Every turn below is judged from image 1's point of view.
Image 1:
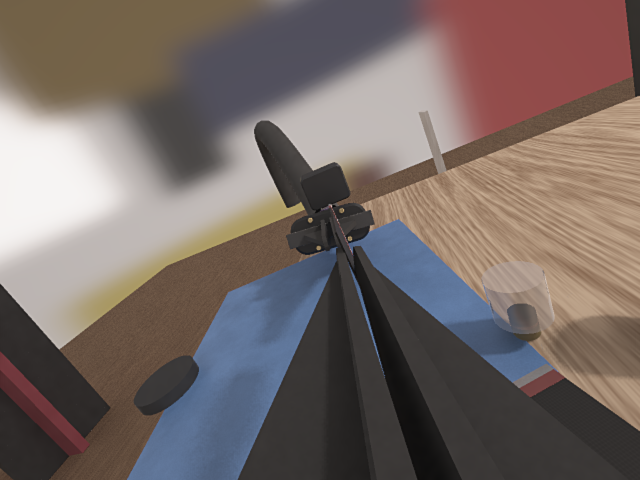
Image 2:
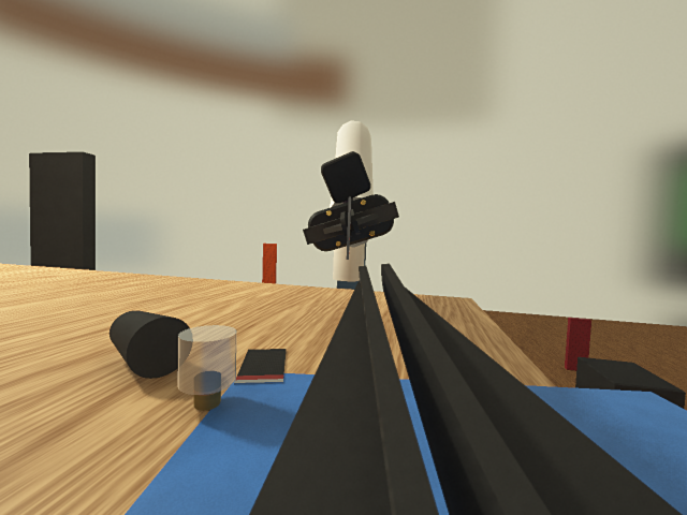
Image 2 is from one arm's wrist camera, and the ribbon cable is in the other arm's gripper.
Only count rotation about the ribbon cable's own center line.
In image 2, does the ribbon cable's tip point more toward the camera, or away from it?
Toward
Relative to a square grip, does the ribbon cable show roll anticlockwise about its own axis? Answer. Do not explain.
Yes
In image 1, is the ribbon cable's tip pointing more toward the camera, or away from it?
Away
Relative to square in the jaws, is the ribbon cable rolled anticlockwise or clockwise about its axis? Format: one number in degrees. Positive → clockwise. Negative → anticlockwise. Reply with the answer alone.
-19
